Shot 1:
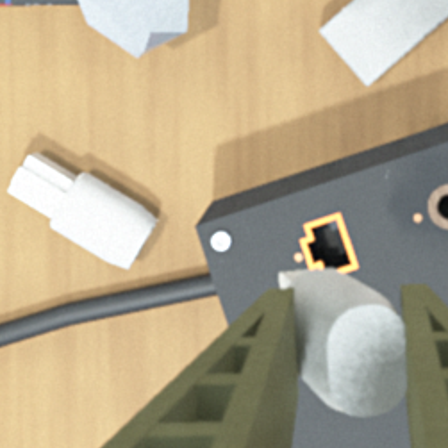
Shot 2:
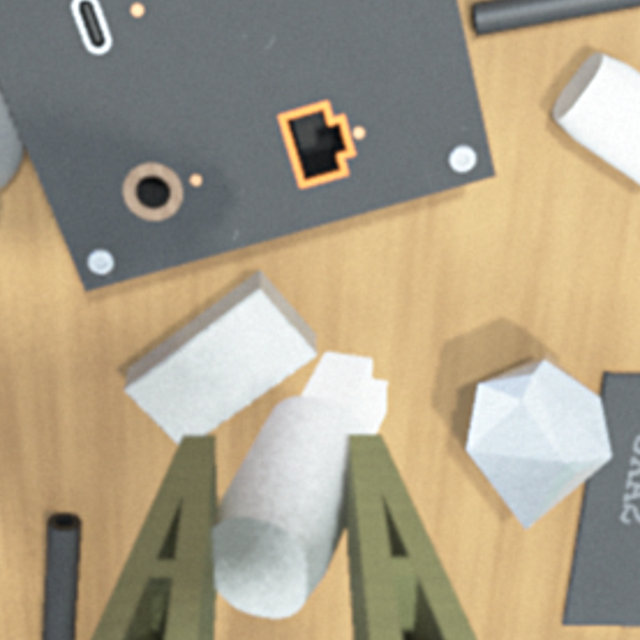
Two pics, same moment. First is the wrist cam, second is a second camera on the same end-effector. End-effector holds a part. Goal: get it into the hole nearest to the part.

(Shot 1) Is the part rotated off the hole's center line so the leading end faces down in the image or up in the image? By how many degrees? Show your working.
Leading end at [298, 303]
30 mm back along its center line: [347, 343]
If it were straight, that would be at [286, 365]
The difference has a component of 19.1 px up in the image
At about 6.68 px/mm, that's 19.1 / 6.68 = 2.9 mm
Its tail end leans asin(2.9 / 30) = 6° that way, so its leading end points down in the image
Final answer: 6 deg down

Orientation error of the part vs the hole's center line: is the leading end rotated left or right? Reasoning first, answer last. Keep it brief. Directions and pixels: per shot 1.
Leading end at [298, 303]
30 mm back along its center line: [347, 343]
If it were straight, that would be at [286, 365]
The difference has a component of 60.7 px right
At about 6.65 px/mm, that's 60.7 / 6.65 = 9.1 mm
Its tail end leans asin(9.1 / 30) = 18° that way, so its leading end points left
Final answer: Left

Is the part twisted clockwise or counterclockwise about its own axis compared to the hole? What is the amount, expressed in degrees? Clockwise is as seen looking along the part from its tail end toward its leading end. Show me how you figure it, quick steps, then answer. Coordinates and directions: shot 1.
Across its leading end, its midline runs from [296, 270] to [300, 336]
Matched to the hole, that would run from [288, 272] to [308, 334]
So it's rolled about 16° clockwise
Final answer: 16 deg clockwise

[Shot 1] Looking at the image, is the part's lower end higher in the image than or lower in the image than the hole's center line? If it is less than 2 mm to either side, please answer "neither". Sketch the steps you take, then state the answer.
Leading end at [298, 303], hole at [331, 246]
Gap along the axis ≈ 78.0 mm
Pushed straight in, it lands at [316, 209]
Its miss has a component of 36.8 px up in the image
Scale that way ≈ 3.94 px/mm
Offset = 36.8 / 3.94 = 9.3 mm
Final answer: Higher
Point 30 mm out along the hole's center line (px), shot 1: [327, 279]
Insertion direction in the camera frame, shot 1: [0.05, 0.01, 1.00]
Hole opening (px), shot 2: [313, 145]
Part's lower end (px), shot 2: [348, 389]
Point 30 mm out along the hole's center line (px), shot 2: [317, 203]
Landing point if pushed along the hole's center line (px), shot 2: [331, 194]

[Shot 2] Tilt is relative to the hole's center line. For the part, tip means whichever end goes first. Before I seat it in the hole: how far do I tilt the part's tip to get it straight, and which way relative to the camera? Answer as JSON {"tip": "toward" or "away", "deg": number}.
{"tip": "away", "deg": 3}

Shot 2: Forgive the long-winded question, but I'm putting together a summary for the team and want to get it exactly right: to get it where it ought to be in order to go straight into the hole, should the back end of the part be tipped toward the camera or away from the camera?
Toward
